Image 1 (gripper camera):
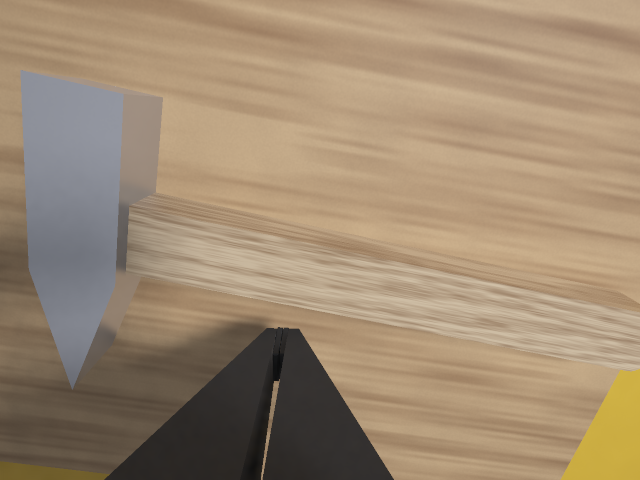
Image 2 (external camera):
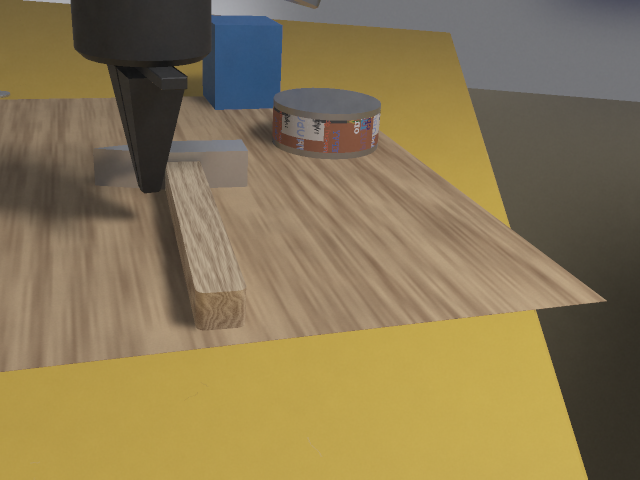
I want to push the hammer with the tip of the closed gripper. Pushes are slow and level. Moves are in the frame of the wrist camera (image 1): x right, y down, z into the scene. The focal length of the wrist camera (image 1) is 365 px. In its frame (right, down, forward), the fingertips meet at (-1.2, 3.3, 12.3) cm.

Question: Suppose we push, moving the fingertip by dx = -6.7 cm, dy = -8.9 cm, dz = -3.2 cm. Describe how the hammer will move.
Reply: It slides, and turns counterclockwise by about 30° (seen from above).
